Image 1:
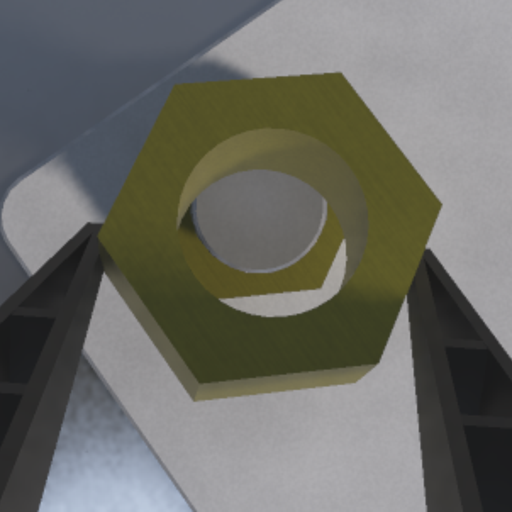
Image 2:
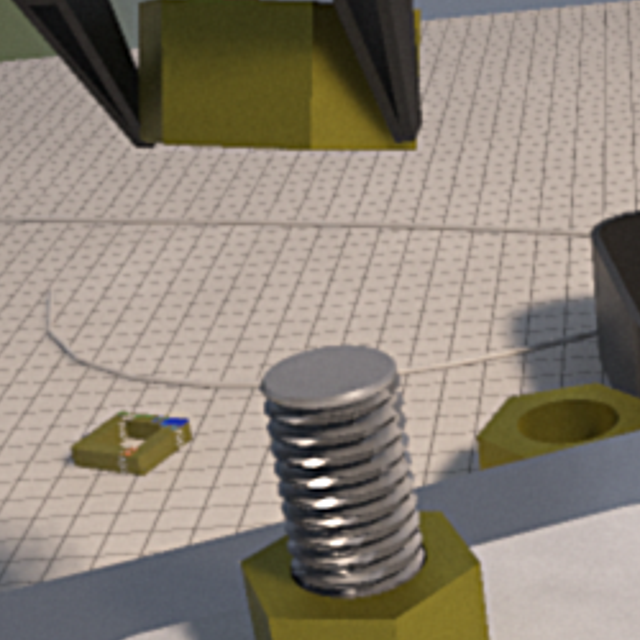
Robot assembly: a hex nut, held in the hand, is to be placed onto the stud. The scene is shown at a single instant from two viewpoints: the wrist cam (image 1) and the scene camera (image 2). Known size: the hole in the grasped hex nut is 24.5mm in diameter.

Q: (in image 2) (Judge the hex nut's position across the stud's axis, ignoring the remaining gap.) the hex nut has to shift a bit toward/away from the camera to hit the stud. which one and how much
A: away, 4.3 mm

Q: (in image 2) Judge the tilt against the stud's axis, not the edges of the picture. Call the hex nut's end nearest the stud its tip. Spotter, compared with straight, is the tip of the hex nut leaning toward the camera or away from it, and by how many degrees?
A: Toward the camera, 14°

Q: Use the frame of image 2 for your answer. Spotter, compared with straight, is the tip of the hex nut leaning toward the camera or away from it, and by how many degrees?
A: Toward the camera, 14°

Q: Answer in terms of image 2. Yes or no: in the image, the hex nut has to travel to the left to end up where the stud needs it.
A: No

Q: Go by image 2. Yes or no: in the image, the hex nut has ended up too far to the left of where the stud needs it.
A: Yes

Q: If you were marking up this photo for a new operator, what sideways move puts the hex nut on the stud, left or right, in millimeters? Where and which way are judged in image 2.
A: Right, 2.5 mm

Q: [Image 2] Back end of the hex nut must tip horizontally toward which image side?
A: Left

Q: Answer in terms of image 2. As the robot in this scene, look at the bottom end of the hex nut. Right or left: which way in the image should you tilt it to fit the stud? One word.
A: right

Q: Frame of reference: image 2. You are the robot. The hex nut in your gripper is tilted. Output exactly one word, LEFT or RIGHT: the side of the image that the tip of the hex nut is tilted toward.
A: LEFT
